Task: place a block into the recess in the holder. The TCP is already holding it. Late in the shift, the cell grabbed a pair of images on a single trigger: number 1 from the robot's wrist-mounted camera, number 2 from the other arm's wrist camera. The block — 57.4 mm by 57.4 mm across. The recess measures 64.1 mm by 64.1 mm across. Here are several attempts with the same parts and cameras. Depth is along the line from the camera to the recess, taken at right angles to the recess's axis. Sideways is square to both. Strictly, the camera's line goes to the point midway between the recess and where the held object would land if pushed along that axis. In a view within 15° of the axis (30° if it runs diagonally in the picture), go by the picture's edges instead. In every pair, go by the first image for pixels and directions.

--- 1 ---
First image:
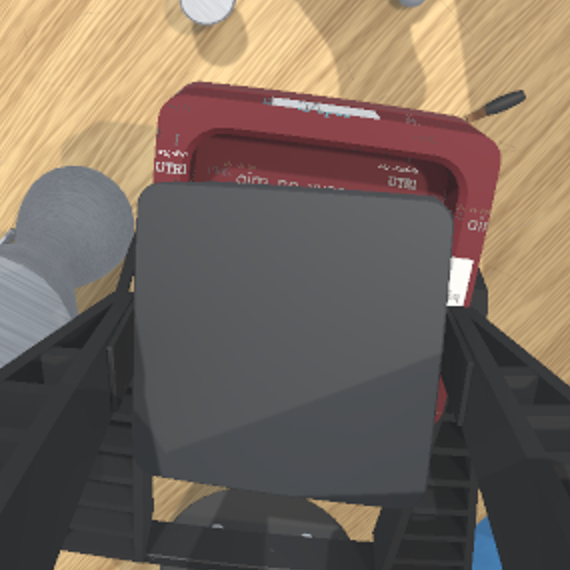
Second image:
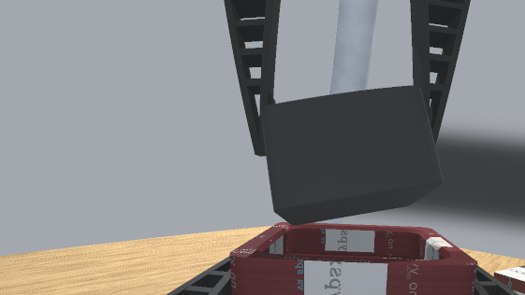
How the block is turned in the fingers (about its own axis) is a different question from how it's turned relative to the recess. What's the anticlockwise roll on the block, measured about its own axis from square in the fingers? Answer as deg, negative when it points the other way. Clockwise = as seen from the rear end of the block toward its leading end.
-1
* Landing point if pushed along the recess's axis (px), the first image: (310, 292)

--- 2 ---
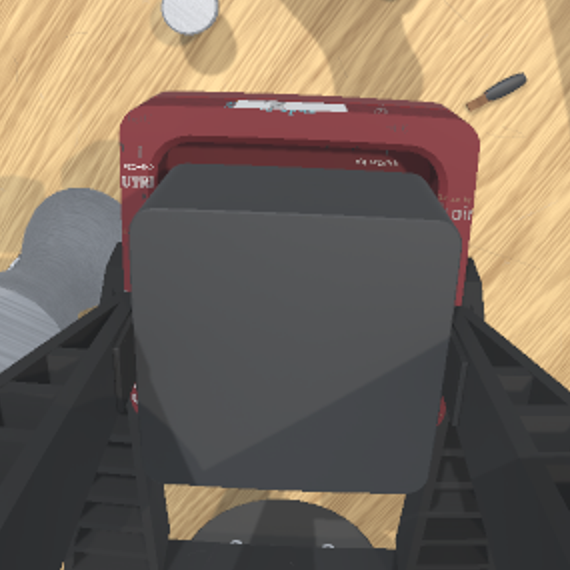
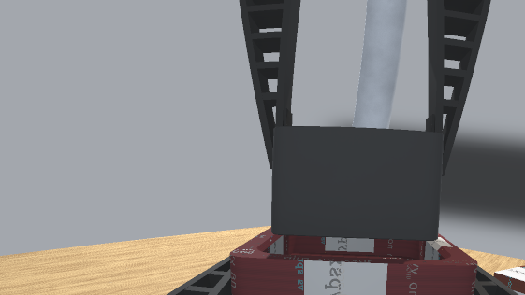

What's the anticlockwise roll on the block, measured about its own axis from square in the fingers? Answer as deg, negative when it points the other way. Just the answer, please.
0
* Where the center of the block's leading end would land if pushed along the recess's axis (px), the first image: (293, 282)

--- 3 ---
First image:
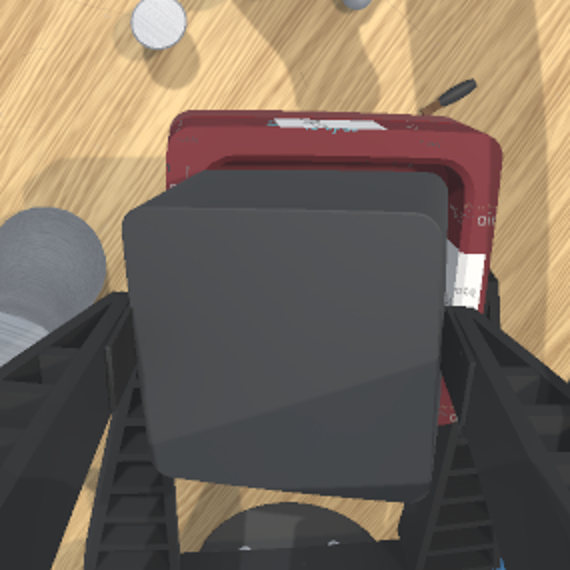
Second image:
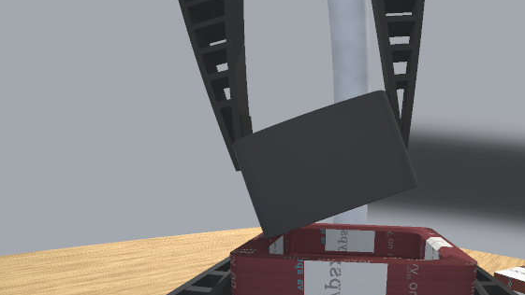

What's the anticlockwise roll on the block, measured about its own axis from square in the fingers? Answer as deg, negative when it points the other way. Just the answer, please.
4
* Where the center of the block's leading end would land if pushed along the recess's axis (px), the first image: (309, 277)

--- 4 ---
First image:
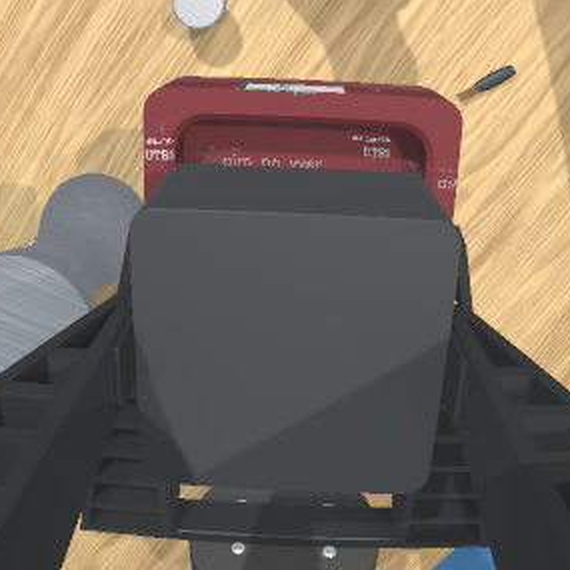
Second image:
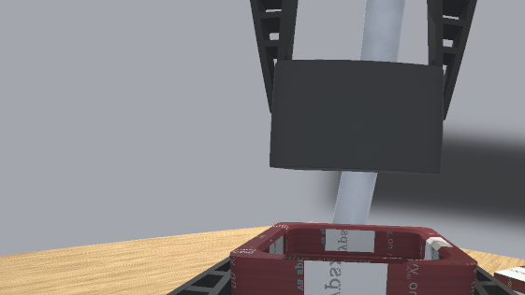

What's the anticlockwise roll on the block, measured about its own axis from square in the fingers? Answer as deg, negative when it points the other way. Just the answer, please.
0
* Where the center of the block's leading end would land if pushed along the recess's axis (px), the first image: (294, 251)
